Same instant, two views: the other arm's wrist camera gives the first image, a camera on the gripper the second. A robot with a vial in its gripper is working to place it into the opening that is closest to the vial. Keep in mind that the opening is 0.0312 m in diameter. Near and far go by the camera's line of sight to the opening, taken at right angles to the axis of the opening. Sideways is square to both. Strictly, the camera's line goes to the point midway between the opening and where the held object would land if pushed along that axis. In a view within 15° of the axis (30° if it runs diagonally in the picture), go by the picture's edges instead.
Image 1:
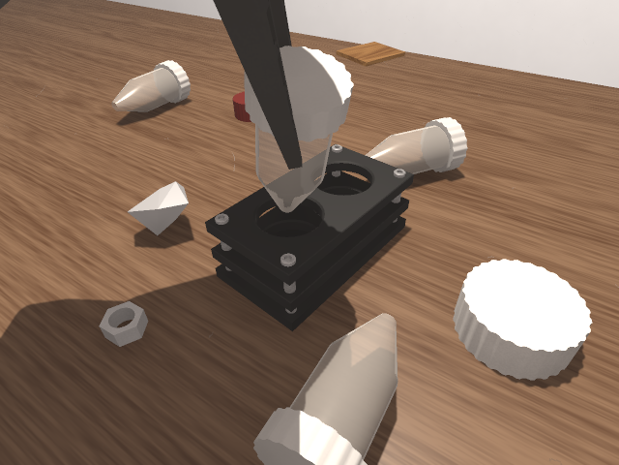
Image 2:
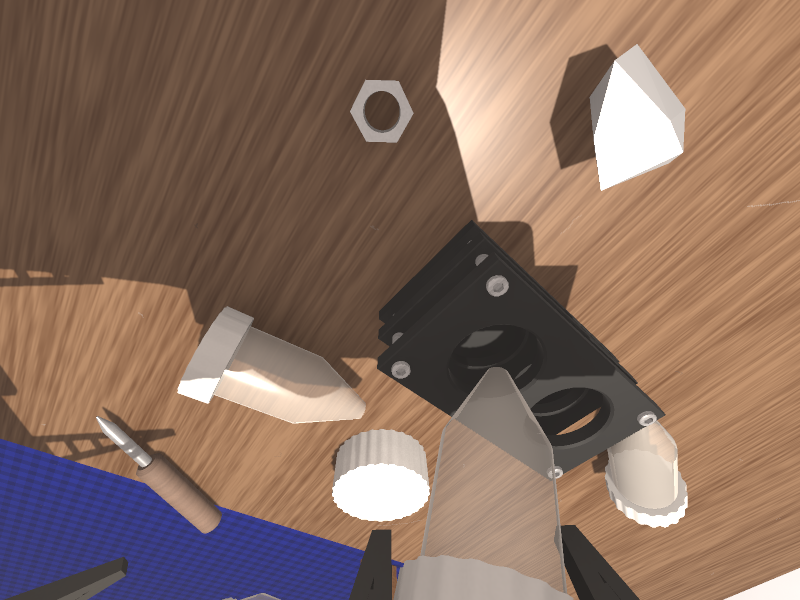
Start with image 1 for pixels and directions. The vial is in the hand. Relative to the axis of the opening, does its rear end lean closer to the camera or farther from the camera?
closer
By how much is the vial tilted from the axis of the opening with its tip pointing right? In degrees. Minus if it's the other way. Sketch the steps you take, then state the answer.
Tip at [286, 206]
50 mm back along its center line: [295, 119]
If it were straight, that would be at [280, 97]
The difference has a component of 13.1 px right
At about 2.78 px/mm, that's 13.1 / 2.78 = 4.7 mm
Its rear end leans asin(4.7 / 50) = 5° that way, so its tip points left
Answer: -5
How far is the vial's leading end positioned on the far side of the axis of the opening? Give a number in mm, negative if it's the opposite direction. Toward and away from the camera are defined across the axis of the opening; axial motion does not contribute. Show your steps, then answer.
Image 1: tip at [286, 206], opening at [289, 213]
Image 2: tip at [497, 374], opening at [496, 365]
Let g be the gap along the axis, d the offset away from image 1's camera, and s the offset to the right in image 1
s ≈ -0.8 mm
In image 1 it looks 3.4 mm out along the axis: 0.79 g + 0.61 d = 3.4
In image 2 it looks -0.7 mm across the axis (right is positive): 0.93 d - 0.36 s = -0.7
Solving: g = 5.1 mm, d = -1.1 mm
Answer: -1.1
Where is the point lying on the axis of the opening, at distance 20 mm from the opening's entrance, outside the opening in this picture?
[286, 176]
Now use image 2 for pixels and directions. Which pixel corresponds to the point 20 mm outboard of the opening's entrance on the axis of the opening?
[516, 413]
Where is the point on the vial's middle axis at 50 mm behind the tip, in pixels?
[490, 560]
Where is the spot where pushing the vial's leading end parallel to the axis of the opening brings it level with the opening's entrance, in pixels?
[493, 363]
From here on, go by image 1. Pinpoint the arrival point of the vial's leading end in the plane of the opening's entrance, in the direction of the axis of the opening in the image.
[287, 215]
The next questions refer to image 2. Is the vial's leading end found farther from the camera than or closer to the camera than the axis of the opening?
closer
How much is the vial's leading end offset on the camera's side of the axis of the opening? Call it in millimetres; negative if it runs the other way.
1.1
